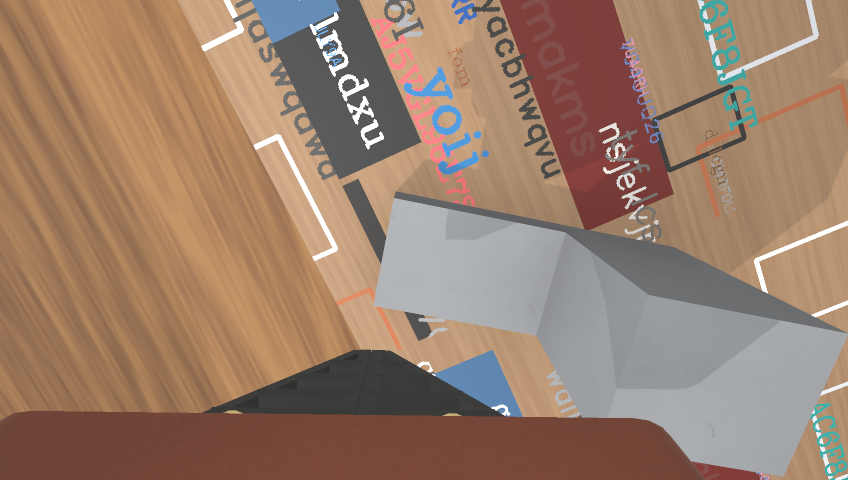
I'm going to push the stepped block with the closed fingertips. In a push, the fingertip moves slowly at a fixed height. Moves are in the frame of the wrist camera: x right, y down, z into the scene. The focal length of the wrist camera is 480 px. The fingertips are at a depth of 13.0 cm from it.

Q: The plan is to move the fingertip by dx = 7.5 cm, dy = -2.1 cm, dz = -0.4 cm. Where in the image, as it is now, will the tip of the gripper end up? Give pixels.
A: (656, 283)

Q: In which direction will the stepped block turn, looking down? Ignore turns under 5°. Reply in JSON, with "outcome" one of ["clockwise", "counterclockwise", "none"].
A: {"outcome": "clockwise"}
